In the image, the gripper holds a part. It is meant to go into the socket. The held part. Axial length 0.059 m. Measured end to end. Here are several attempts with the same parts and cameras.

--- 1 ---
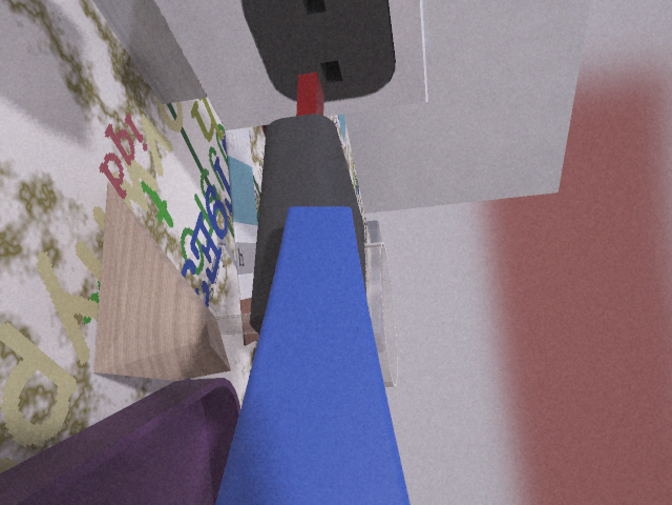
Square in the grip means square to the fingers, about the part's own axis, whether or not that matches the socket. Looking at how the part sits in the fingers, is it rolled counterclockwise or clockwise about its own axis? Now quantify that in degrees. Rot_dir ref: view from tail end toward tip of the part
11° counterclockwise
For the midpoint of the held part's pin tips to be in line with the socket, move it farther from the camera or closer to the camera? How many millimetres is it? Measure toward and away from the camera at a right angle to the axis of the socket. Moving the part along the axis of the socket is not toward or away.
0 mm
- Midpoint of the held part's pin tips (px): [322, 120]
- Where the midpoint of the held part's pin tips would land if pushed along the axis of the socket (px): [324, 38]

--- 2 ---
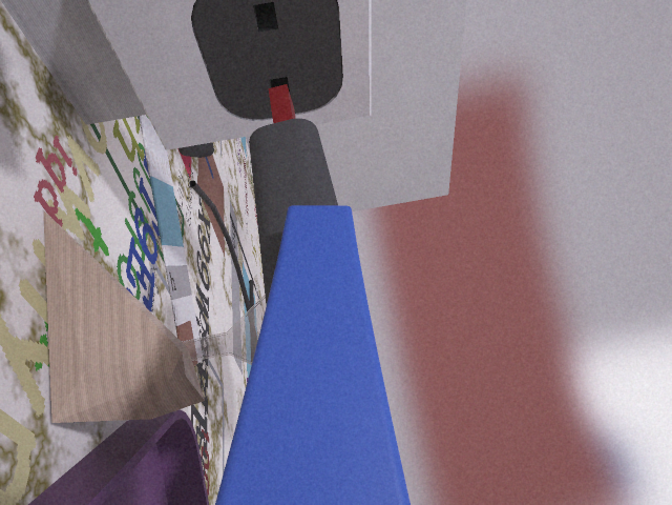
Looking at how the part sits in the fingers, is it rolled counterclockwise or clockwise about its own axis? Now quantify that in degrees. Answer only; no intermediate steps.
9° counterclockwise
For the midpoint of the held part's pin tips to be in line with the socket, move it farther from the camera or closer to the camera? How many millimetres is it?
2 mm closer
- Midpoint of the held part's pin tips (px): [293, 132]
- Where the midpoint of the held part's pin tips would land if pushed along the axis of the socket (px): [280, 59]

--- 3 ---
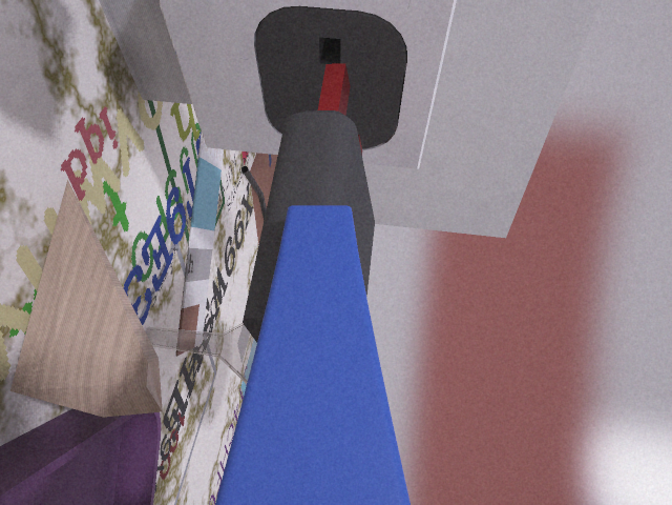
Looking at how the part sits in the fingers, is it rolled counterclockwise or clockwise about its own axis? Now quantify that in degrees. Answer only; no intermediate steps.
9° counterclockwise
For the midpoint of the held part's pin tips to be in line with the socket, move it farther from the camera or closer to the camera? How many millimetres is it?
6 mm farther
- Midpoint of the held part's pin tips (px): [346, 110]
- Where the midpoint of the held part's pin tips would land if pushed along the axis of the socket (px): [352, 72]

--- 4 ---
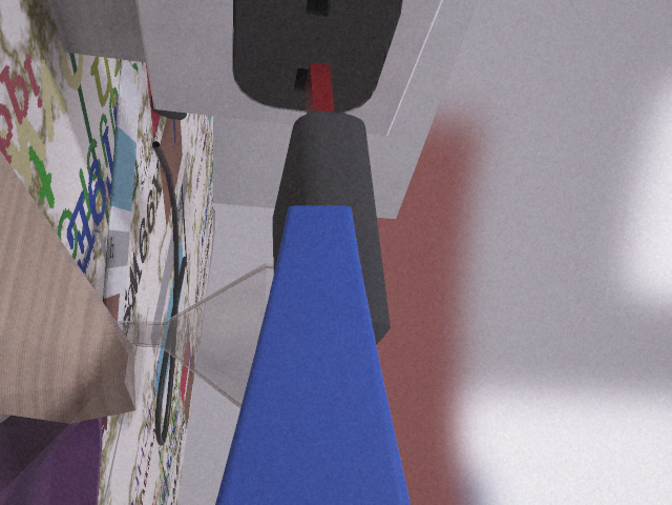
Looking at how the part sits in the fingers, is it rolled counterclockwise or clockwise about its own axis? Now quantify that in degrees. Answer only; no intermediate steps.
12° clockwise
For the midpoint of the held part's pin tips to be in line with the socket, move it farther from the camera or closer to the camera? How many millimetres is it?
6 mm closer
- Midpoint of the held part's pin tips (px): [307, 109]
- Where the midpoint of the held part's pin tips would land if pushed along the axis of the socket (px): [308, 65]

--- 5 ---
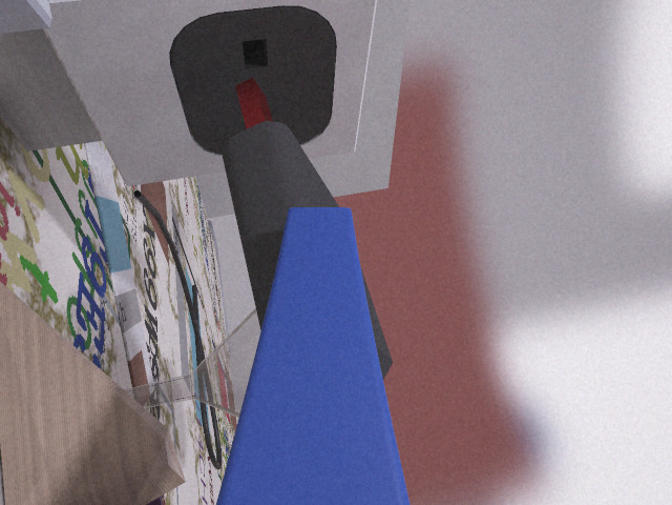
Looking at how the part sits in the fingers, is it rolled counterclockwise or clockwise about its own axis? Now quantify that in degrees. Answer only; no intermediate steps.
18° counterclockwise
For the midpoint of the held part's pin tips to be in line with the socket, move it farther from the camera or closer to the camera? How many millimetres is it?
2 mm closer
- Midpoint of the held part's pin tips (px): [271, 121]
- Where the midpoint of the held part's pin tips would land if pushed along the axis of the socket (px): [266, 96]

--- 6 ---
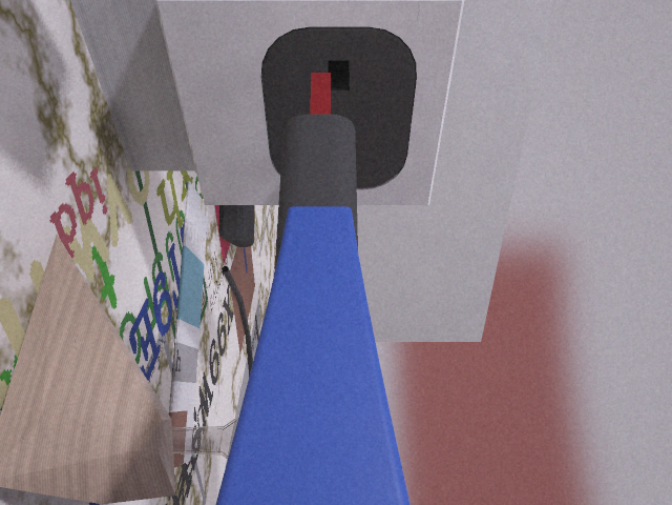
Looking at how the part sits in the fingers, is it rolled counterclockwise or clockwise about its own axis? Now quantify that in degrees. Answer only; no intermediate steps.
0°
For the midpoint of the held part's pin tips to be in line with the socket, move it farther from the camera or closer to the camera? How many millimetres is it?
3 mm farther
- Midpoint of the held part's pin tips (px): [322, 120]
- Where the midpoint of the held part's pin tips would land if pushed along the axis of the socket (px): [323, 108]

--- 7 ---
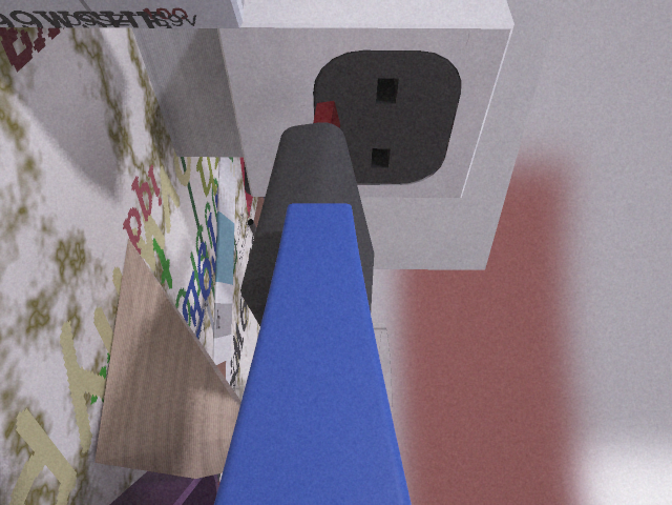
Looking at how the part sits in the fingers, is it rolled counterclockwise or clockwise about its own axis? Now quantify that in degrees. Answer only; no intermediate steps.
14° counterclockwise
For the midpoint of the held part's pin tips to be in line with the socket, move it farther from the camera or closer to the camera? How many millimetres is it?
1 mm farther
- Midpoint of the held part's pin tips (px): [339, 151]
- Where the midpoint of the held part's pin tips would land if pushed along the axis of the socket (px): [339, 126]

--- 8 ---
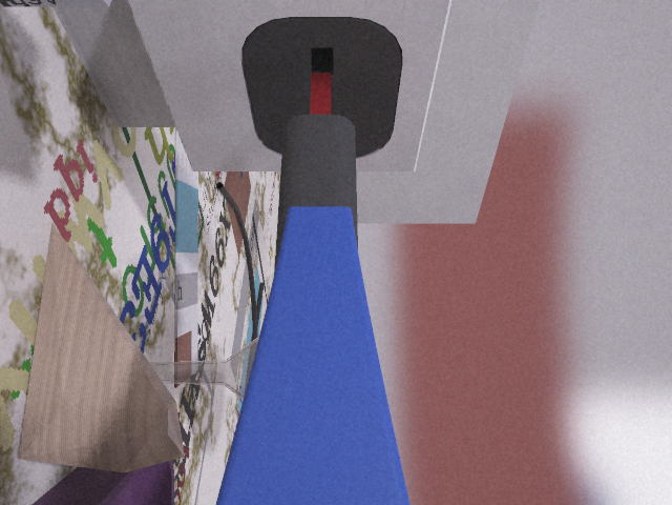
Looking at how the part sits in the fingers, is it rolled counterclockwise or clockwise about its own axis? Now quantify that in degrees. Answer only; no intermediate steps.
0°
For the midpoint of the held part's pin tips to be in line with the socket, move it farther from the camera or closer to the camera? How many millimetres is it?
0 mm
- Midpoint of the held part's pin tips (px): [322, 120]
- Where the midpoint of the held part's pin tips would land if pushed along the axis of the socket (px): [323, 99]
